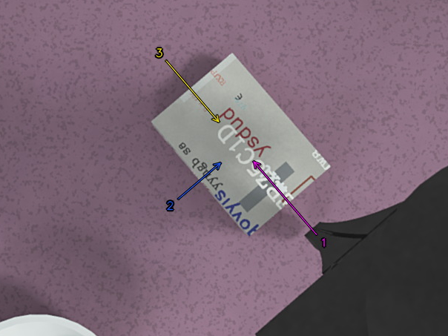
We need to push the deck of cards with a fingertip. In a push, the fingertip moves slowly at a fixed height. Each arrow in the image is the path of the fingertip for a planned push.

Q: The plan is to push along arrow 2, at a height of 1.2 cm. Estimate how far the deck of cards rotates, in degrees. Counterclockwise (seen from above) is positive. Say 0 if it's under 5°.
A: 0
